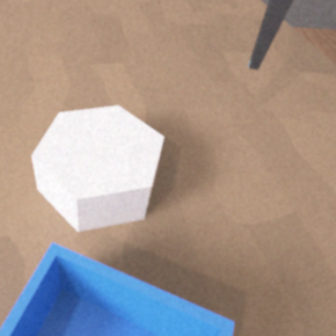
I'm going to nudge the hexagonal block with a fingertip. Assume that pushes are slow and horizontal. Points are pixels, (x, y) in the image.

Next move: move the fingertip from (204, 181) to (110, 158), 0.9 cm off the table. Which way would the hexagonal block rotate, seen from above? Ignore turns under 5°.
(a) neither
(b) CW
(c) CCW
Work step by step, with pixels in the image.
In the image, it goes mostly left.
The center of mass is at (99, 163). Projected to the push's height, it's at (99, 170).
The push's line passes above the center of mass.
Pushing left, above the center of mass, turns it counterclockwise.
Answer: c
